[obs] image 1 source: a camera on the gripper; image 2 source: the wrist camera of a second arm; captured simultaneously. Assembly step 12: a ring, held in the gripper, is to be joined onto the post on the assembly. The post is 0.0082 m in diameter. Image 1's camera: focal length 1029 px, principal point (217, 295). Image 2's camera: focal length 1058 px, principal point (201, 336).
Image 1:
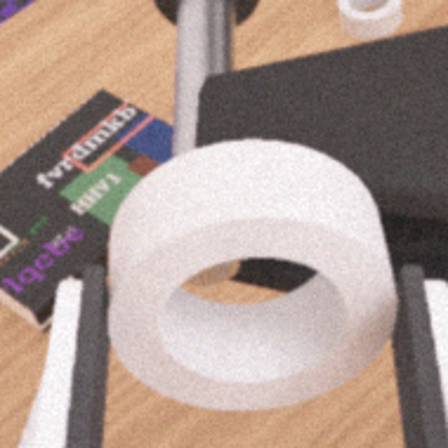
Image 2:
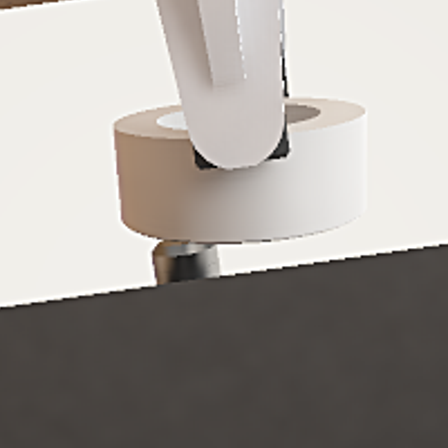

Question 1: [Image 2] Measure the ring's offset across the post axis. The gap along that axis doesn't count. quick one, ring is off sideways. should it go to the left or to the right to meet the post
to the left

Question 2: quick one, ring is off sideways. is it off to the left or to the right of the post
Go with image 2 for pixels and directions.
to the right

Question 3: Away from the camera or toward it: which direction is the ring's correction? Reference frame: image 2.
Away from the camera.

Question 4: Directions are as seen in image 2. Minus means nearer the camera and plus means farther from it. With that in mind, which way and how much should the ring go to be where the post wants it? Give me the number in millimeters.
+5.3 mm

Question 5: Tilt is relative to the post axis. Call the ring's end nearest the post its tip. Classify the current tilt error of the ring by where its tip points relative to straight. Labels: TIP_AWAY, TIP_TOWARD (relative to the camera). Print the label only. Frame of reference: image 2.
TIP_AWAY

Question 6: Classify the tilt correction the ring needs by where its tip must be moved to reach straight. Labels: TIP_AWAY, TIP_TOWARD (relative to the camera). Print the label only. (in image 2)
TIP_TOWARD

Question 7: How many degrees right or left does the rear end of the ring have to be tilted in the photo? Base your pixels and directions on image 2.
5° left.

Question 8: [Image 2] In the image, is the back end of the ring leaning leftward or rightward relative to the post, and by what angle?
Rightward, 5°
